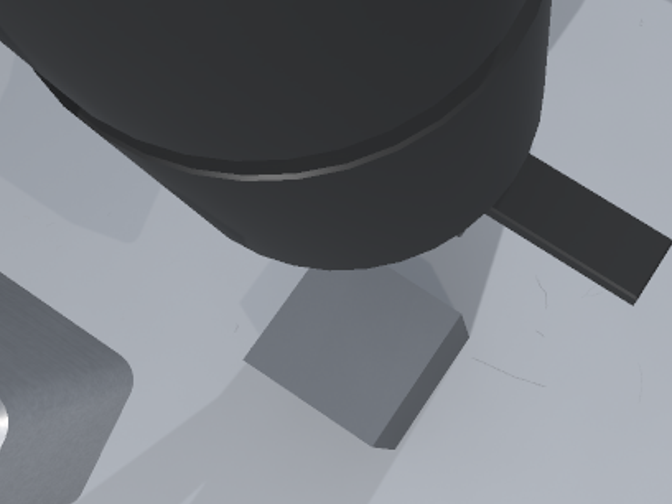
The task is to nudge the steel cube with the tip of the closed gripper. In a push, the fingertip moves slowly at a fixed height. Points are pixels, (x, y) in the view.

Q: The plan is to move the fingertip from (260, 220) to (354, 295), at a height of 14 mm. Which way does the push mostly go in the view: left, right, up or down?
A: right

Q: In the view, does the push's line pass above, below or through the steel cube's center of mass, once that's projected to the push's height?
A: Above it

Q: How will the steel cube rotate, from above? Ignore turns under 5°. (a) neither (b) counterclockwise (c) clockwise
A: c
